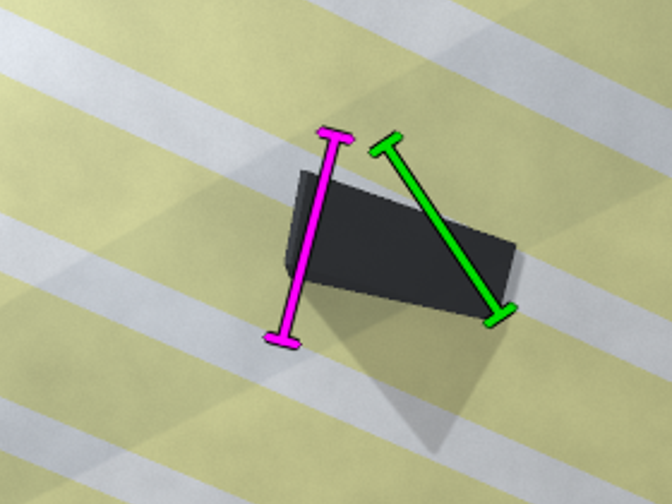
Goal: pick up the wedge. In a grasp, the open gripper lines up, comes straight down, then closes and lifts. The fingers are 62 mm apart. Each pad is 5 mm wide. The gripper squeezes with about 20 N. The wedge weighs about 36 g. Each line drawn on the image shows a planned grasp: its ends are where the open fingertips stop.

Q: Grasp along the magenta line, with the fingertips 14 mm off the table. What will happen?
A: It's held firmly, and lifts cleanly.
